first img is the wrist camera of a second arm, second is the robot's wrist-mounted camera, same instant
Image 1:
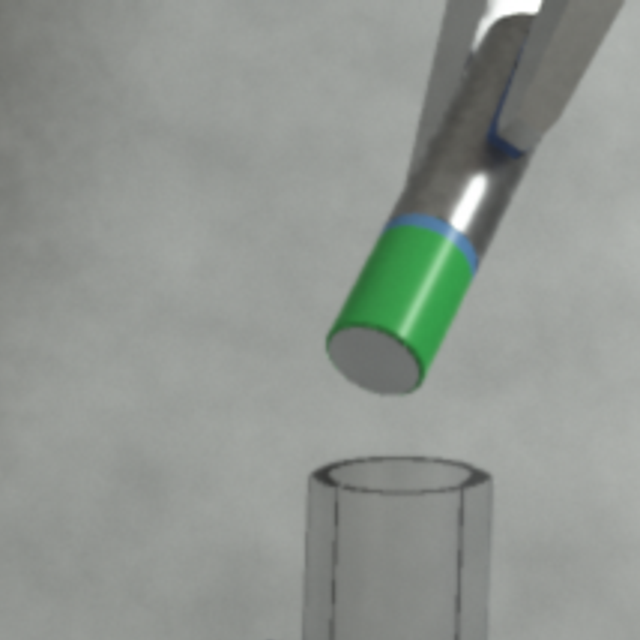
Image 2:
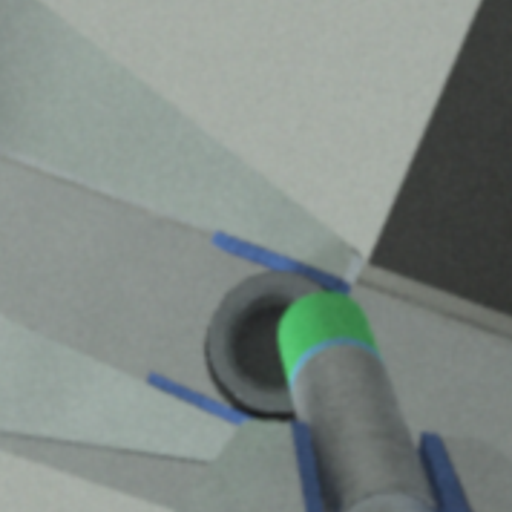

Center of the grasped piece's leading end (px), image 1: (373, 362)
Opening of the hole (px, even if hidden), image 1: (400, 476)
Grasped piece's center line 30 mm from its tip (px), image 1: (483, 143)
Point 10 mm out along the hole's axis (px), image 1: (403, 371)
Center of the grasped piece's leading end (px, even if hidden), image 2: (323, 331)
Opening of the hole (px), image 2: (277, 339)
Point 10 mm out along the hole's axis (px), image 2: (277, 334)
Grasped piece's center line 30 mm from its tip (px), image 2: (362, 460)
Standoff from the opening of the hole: 12.2 mm
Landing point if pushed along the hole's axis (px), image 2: (320, 338)
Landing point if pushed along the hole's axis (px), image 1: (368, 485)
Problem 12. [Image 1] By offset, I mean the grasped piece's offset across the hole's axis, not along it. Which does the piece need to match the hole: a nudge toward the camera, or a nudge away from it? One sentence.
It needs a nudge toward the camera.
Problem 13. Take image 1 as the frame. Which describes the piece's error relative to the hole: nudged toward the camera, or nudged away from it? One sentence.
It's nudged away from the camera.
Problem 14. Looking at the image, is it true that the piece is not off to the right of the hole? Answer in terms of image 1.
Yes
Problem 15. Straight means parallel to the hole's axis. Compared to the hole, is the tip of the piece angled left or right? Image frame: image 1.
Left.
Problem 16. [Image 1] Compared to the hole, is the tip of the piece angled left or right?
Left.
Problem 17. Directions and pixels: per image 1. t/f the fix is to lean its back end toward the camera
true
